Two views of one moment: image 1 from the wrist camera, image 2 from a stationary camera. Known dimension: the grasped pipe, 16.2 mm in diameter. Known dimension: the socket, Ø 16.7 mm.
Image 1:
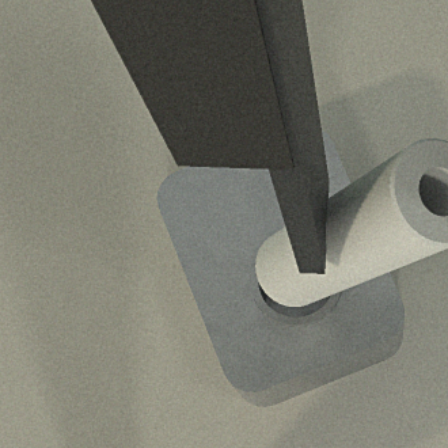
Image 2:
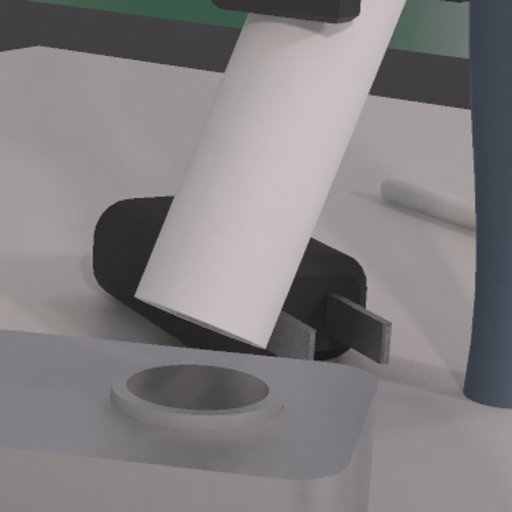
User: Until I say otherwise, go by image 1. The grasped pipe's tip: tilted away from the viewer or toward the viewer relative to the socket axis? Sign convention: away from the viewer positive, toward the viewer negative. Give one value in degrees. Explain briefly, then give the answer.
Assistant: Tip at (292, 268)
50 mm back along its center line: (397, 214)
If it were straight, that would be at (260, 166)
The difference has a component of 71.2 px toward the viewer
At about 5.93 px/mm, that's 71.2 / 5.93 = 12.0 mm
Its top leans asin(12.0 / 50) = 14° that way, so its tip points away from the viewer
Final answer: 14

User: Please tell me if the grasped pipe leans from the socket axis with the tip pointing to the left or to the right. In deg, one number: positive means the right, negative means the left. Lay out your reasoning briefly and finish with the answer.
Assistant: Tip at (292, 268)
50 mm back along its center line: (397, 214)
If it were straight, that would be at (260, 166)
The difference has a component of 117.6 px to the right
At about 6.26 px/mm, that's 117.6 / 6.26 = 18.8 mm
Its top leans asin(18.8 / 50) = 22° that way, so its tip points to the left
Final answer: -22

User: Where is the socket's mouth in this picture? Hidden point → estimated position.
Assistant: (296, 280)

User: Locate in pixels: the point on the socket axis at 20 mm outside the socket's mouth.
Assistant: (286, 249)

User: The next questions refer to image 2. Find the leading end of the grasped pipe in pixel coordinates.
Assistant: (199, 322)

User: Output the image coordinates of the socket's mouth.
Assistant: (197, 386)

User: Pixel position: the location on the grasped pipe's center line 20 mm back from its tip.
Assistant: (264, 161)

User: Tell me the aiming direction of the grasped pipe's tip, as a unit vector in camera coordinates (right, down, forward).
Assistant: [-0.37, 0.93, 0.00]

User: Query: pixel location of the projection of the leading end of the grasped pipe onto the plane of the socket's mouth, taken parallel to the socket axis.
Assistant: (196, 386)

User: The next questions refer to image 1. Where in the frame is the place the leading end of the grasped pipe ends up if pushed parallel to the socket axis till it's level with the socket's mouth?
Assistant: (296, 280)
